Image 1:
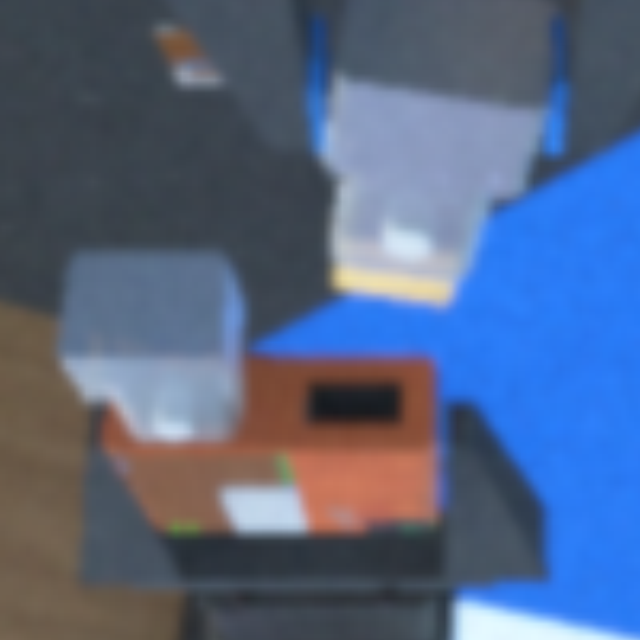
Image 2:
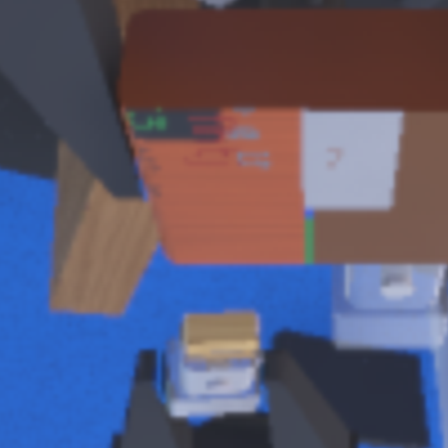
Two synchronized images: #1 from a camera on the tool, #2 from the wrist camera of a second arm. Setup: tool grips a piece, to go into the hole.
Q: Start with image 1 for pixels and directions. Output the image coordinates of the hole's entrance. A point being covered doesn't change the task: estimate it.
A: (354, 402)
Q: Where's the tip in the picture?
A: (394, 274)
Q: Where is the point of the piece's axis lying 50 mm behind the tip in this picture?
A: (443, 62)
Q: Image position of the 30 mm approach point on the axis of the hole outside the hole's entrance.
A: (344, 337)
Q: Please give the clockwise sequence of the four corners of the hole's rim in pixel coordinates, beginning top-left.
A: (306, 379), (403, 379), (402, 424), (304, 425)
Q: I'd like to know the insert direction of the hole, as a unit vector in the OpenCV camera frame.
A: [0.00, 0.50, 0.86]
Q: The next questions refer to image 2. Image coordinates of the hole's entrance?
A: (244, 220)
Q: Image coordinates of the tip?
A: (222, 327)
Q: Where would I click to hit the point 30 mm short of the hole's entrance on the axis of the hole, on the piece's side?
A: (253, 286)
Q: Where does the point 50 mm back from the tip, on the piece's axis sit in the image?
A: (212, 379)
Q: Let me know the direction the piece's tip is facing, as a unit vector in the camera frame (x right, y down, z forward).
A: [0.14, -0.42, -0.90]
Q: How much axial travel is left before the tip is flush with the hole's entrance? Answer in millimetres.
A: 53.6 mm
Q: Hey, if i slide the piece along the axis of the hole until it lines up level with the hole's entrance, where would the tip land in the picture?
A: (199, 219)
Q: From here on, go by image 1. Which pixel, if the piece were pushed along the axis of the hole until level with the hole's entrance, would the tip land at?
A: (402, 400)
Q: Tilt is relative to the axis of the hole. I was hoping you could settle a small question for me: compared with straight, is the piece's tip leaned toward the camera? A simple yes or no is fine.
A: Yes
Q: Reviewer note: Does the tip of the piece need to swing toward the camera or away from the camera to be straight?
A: The tip needs to swing 4° away from the camera.
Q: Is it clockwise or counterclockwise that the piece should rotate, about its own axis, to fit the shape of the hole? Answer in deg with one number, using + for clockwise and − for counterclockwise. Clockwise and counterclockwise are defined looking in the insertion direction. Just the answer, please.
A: -6
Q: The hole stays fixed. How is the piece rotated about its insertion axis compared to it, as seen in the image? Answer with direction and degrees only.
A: clockwise 6 degrees
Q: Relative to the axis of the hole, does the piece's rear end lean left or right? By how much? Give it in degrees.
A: Right, 9°
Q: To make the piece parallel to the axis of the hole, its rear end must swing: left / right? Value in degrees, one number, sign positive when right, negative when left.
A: -9
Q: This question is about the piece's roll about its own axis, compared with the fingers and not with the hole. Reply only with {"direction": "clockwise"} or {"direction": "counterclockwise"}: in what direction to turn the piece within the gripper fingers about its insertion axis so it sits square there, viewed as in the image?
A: {"direction": "counterclockwise"}
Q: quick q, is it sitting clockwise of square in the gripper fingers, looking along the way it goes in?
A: yes
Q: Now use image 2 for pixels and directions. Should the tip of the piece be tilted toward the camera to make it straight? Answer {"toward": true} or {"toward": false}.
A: {"toward": false}
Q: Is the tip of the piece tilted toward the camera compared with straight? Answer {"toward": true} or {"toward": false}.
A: {"toward": true}
